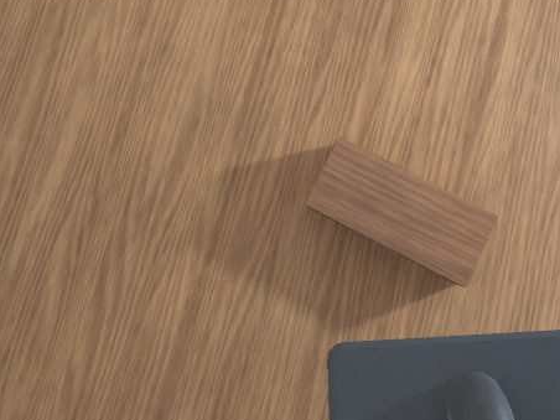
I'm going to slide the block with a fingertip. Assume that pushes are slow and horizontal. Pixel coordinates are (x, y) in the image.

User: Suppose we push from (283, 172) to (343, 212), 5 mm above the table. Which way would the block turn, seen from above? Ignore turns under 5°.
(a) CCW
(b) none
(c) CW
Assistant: a

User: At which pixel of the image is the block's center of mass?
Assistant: (398, 211)

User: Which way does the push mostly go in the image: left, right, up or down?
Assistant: right
